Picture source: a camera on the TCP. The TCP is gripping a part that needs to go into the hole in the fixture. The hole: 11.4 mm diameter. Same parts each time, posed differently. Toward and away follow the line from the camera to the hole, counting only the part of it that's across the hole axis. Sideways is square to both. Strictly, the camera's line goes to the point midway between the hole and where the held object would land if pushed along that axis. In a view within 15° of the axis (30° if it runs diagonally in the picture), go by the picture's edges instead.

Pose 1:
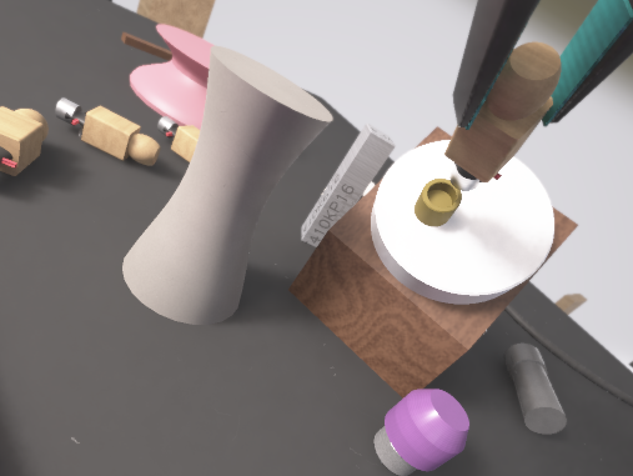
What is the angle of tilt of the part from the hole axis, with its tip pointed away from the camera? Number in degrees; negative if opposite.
5

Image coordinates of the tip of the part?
(464, 178)

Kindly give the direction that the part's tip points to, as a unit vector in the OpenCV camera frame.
[0.13, 0.26, 0.96]

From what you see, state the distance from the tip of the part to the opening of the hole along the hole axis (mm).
11.0 mm

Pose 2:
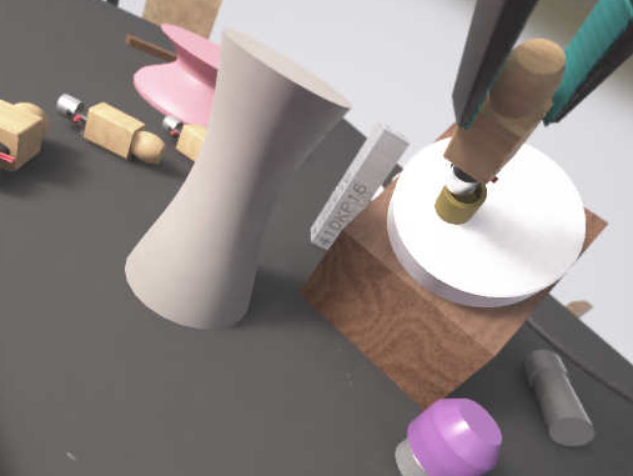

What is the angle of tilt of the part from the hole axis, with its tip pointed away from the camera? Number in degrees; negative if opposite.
1

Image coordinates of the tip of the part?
(460, 183)

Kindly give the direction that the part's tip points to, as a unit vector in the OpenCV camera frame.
[0.07, 0.32, 0.95]

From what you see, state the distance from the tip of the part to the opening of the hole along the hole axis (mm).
2.2 mm

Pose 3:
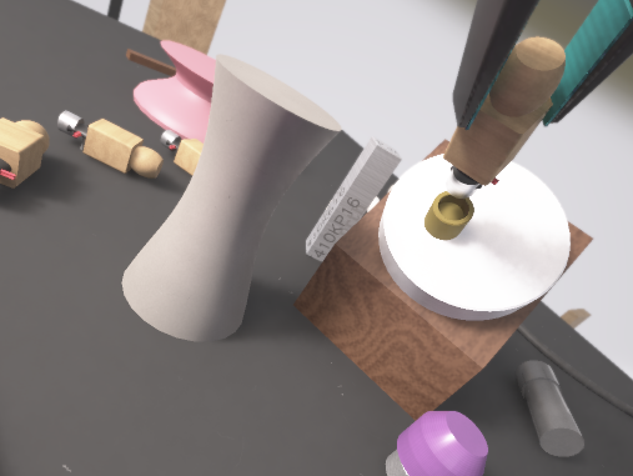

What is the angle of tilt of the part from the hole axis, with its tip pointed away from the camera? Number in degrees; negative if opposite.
-1

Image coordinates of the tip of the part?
(460, 186)

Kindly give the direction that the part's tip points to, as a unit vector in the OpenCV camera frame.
[0.06, 0.35, 0.93]

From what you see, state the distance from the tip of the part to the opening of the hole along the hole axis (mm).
8.3 mm

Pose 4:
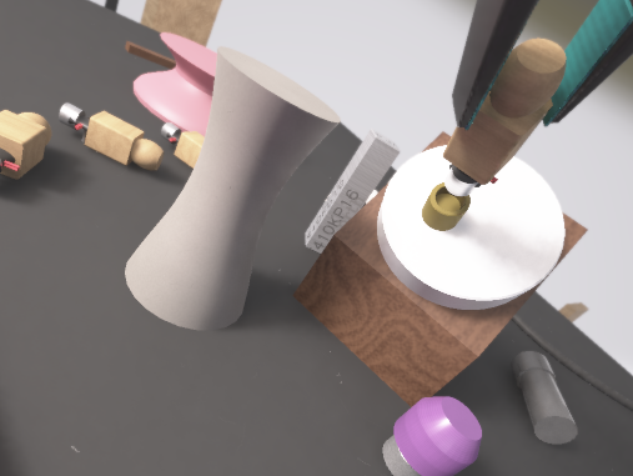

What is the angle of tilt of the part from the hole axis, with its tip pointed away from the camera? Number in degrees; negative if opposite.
0

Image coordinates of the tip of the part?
(459, 184)

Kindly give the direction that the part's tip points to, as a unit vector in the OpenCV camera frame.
[0.06, 0.33, 0.94]

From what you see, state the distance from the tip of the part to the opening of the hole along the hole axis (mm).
9.5 mm

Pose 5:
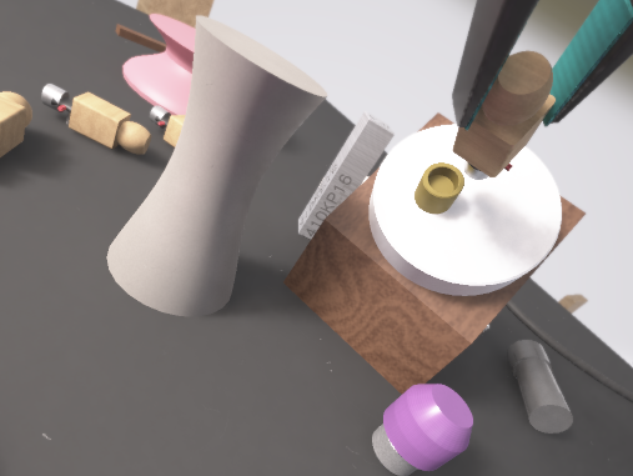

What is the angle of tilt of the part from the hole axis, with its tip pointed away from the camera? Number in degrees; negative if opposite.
16

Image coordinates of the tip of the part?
(479, 166)

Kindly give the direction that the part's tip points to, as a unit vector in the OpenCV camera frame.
[0.28, 0.12, 0.95]

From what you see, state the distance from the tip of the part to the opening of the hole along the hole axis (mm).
3.3 mm

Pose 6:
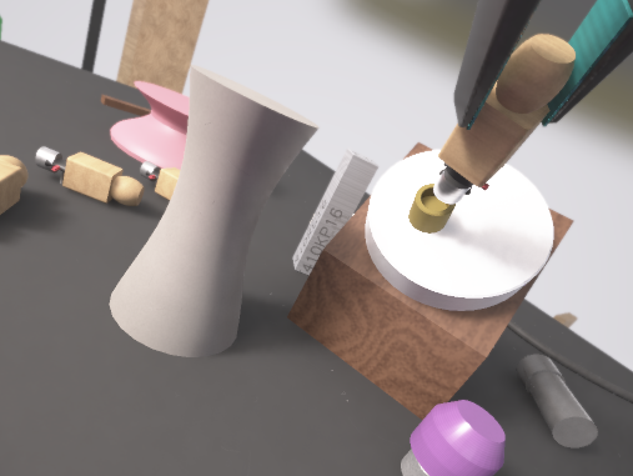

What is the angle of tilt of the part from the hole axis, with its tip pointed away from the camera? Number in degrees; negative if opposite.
-6

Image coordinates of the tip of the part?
(447, 192)

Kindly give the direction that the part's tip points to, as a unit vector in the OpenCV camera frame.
[-0.11, 0.43, 0.90]

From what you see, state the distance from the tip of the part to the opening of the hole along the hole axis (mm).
9.0 mm

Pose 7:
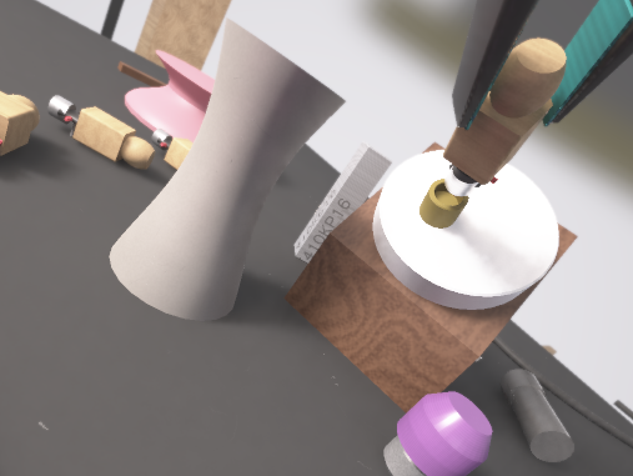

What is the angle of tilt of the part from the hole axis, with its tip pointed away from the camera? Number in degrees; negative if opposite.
7

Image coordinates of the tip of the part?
(459, 184)

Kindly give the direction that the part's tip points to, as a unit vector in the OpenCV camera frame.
[0.06, 0.33, 0.94]

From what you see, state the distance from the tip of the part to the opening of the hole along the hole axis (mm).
8.4 mm

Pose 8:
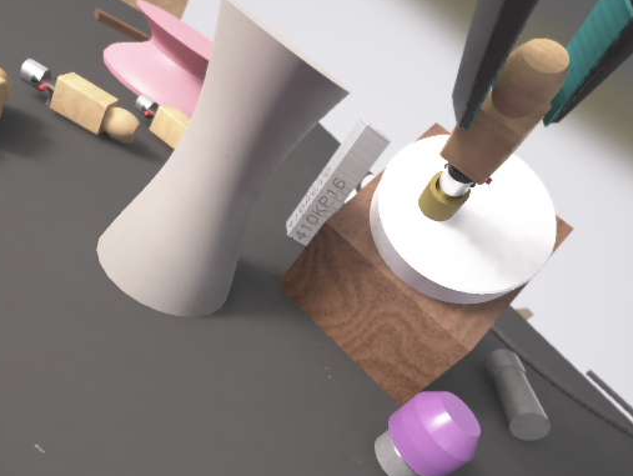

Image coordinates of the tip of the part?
(453, 184)

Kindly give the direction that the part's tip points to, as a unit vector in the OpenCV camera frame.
[0.00, 0.32, 0.95]

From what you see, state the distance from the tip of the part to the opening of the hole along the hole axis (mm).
3.7 mm
